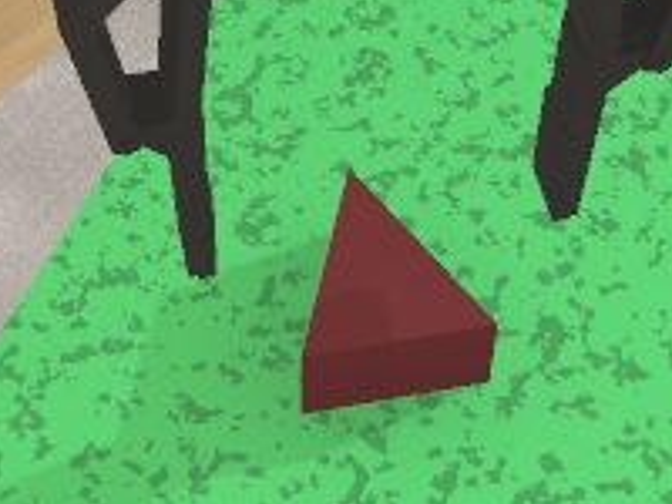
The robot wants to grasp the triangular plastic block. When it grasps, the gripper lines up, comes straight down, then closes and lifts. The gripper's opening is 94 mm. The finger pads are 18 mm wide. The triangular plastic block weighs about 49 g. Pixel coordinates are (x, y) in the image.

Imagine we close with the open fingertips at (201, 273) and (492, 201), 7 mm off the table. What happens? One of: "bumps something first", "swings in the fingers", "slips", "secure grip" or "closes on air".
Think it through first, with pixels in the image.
Way in: clear.
The fingers overlap it by 22 mm from their tips.
Width at the pads: 16 mm
Once gripped, the pads press on it about 25° from head-on.
Weight: about 49 g
Center of mass: (380, 310), 34 mm horizontally from the middle of where it's gripped
The pads can hold that.
Answer: secure grip
